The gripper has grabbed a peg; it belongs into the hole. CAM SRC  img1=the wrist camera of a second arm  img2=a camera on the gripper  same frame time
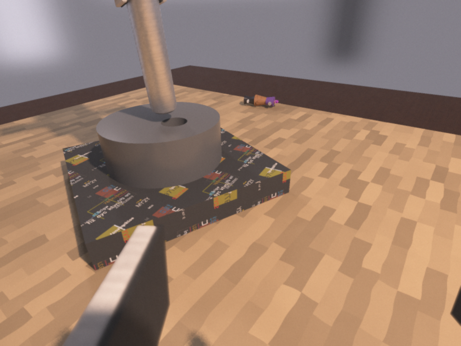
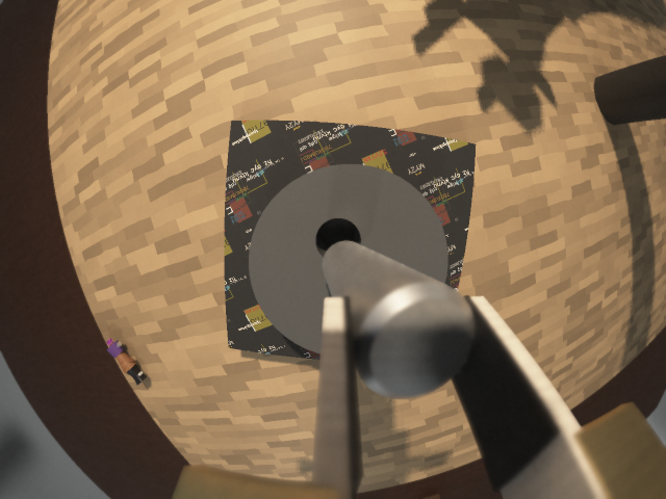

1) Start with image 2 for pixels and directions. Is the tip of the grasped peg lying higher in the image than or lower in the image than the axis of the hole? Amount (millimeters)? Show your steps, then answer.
Tip at [345, 263], hole at [338, 240]
Gap along the axis ≈ 8.8 mm
Pushed straight in, it lands at [344, 259]
Its miss has a component of 18.5 px toward the bottom of the picture
Scale that way ≈ 2.05 px/mm
Offset = 18.5 / 2.05 = 9.0 mm
Final answer: 9.0 mm lower
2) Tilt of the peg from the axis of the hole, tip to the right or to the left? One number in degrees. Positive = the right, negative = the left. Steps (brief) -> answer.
Tip at [345, 263]
50 mm back along its center line: [371, 292]
If it were straight, that would be at [352, 309]
The difference has a component of 18.1 px to the right
At about 3.61 px/mm, that's 18.1 / 3.61 = 5.0 mm
Its back end leans asin(5.0 / 50) = 6° that way, so its tip points to the left
Final answer: -6
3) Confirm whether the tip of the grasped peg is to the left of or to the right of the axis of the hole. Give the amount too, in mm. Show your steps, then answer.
Tip at [345, 263], hole at [338, 240]
Gap along the axis ≈ 8.8 mm
Pushed straight in, it lands at [344, 259]
Its miss has a component of 6.6 px to the right
Scale that way ≈ 2.09 px/mm
Offset = 6.6 / 2.09 = 3.2 mm
Final answer: 3.2 mm right
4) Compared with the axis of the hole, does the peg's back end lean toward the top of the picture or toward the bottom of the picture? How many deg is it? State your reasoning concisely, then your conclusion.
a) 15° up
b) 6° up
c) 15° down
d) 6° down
Tip at [345, 263]
50 mm back along its center line: [371, 292]
If it were straight, that would be at [352, 309]
The difference has a component of 16.4 px toward the top of the picture
At about 3.34 px/mm, that's 16.4 / 3.34 = 4.9 mm
Its back end leans asin(4.9 / 50) = 6° that way, so its tip points toward the bottom of the picture
Final answer: b
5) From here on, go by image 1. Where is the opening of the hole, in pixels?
[174, 121]
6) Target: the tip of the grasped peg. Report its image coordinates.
[164, 109]
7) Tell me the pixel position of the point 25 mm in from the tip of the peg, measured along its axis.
[158, 79]
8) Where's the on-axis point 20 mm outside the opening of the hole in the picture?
[171, 97]
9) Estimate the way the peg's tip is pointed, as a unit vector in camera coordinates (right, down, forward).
[0.05, 0.79, 0.61]
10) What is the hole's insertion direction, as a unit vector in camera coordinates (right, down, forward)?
[0.02, 0.87, 0.50]
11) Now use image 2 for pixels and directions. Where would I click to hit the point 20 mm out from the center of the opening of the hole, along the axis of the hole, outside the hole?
[339, 249]
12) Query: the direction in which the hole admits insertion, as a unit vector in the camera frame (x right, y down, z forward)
[0.02, -0.19, 0.98]
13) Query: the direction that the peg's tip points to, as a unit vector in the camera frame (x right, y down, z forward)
[-0.08, -0.09, 0.99]
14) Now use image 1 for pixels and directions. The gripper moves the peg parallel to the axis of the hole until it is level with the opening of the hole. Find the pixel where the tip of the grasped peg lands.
[165, 119]
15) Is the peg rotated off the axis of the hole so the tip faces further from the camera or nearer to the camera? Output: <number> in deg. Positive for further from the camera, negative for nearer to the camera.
7
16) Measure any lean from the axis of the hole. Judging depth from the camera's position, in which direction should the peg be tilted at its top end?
Away from the camera's position
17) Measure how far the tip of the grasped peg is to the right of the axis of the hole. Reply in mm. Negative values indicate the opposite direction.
-6.4
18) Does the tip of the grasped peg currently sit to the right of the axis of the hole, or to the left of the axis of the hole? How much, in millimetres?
6.4 mm left
